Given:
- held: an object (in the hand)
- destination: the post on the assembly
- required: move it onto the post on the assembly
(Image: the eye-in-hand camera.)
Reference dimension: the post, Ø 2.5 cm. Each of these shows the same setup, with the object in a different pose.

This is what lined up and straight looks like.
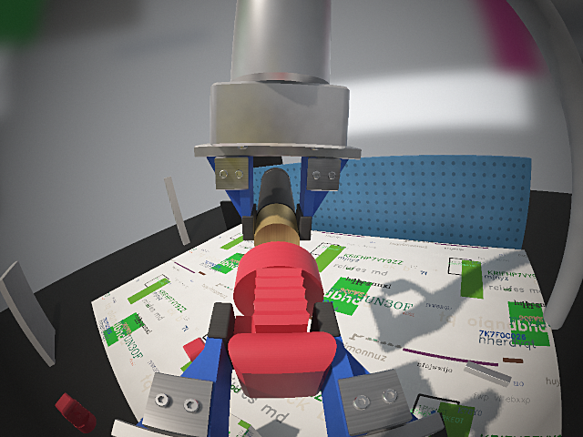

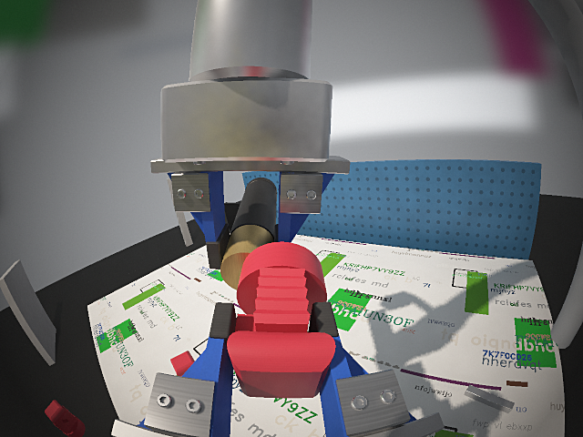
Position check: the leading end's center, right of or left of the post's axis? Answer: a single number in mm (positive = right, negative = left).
16
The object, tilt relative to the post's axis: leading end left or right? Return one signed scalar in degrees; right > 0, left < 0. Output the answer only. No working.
2
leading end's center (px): [282, 275]
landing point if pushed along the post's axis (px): [282, 274]

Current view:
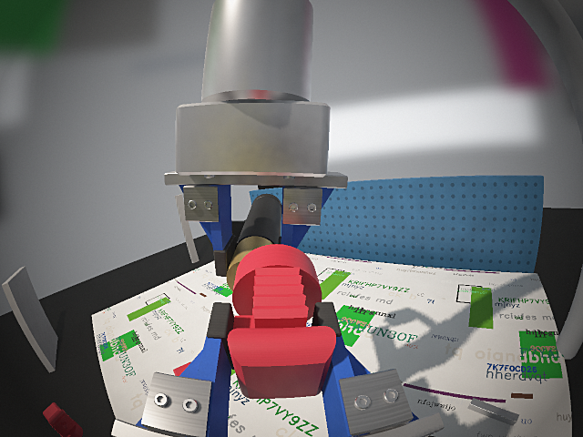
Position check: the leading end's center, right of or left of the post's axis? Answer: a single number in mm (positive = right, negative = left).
12
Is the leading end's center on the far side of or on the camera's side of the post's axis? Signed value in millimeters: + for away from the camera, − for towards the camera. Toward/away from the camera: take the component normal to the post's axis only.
-7
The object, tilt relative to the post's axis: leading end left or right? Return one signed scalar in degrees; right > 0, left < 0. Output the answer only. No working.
-4
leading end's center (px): [276, 278]
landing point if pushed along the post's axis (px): [276, 273]

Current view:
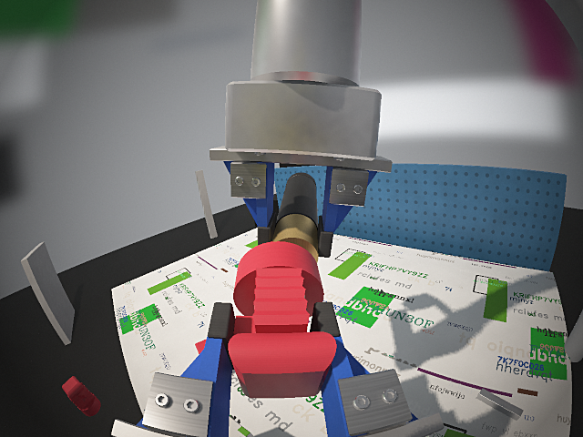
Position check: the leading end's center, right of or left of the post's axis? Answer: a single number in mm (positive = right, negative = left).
-6
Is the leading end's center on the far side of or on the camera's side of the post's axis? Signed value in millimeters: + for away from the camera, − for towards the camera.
0
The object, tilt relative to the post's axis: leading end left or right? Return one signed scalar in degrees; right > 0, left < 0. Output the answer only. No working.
-8
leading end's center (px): [277, 274]
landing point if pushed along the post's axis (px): [281, 255]

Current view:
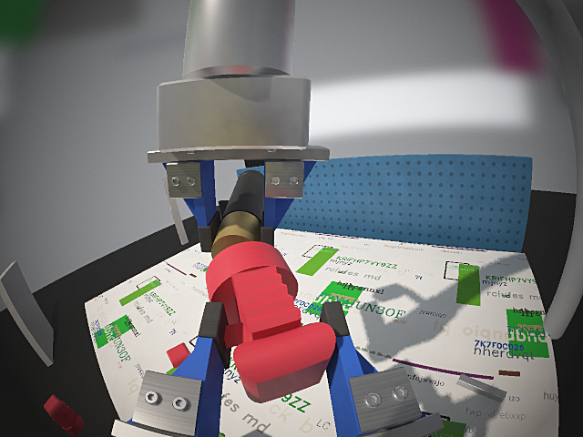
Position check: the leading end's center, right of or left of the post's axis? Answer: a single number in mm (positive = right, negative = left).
6
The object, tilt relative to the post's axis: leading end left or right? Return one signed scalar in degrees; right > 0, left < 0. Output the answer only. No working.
-19
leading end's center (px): [246, 274]
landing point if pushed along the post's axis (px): [248, 256]

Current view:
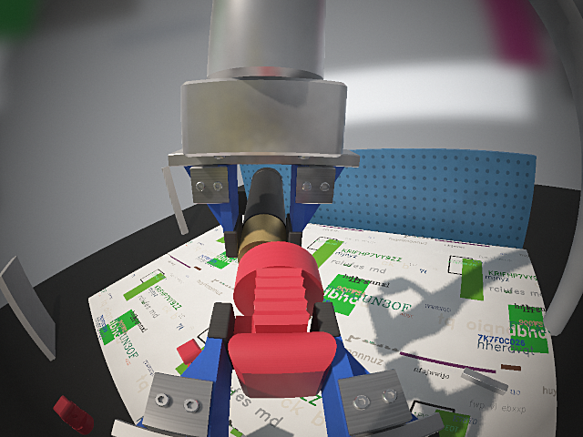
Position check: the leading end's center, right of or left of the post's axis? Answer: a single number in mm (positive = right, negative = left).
7
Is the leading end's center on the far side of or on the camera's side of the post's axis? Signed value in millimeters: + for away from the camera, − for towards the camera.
-1
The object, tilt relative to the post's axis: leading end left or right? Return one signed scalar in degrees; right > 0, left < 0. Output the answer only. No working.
0
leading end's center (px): [277, 274]
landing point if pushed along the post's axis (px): [277, 260]

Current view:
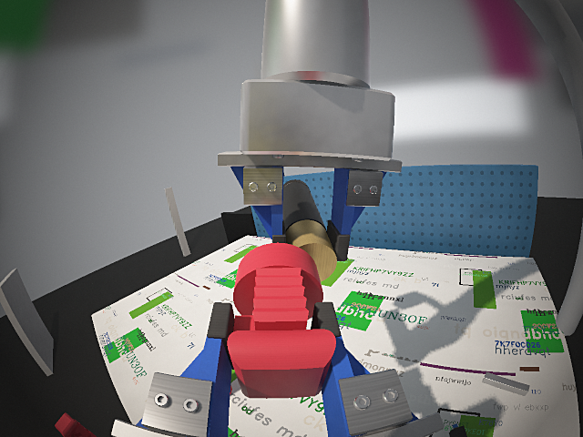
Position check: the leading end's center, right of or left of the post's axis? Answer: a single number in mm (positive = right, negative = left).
-17
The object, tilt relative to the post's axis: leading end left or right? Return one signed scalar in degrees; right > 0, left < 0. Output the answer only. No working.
0
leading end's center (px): [277, 276]
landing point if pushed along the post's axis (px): [277, 267]

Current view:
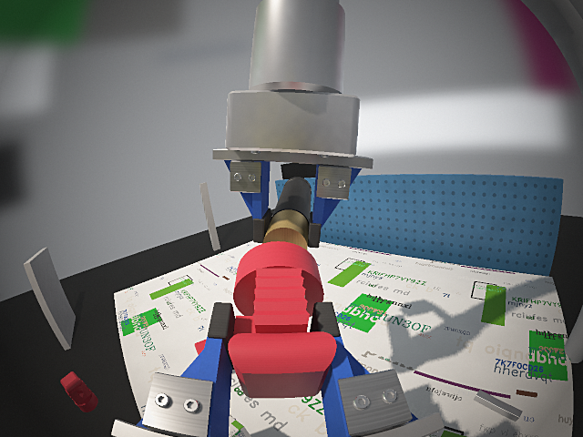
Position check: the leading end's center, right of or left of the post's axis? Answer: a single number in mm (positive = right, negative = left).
-1
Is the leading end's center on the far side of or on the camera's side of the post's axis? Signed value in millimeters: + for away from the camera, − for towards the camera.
-2
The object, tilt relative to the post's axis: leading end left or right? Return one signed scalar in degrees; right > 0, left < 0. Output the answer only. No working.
-10
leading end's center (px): [277, 274]
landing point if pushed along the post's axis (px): [284, 244]
